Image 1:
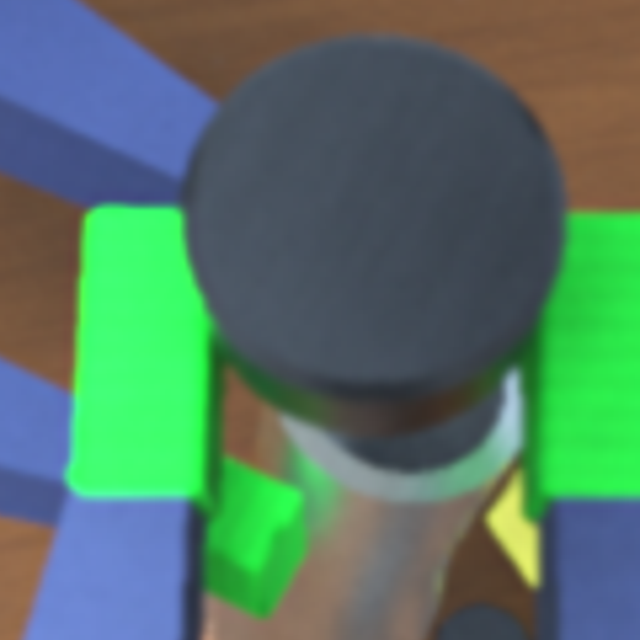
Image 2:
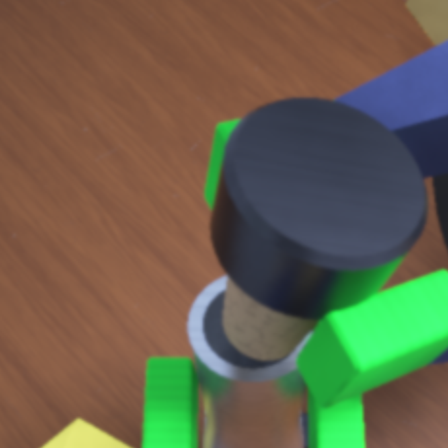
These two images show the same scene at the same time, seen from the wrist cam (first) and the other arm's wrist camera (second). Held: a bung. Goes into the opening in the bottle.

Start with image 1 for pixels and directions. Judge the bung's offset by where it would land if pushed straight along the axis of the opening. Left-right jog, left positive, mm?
-3.3 mm

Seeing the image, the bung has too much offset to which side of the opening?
The left

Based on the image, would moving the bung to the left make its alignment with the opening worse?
Yes

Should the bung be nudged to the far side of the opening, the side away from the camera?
Yes

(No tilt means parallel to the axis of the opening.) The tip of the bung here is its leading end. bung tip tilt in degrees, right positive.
4.2

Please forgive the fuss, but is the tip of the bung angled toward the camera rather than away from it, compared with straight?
No

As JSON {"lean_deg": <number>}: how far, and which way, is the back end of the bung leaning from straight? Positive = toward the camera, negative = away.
{"lean_deg": 11.6}
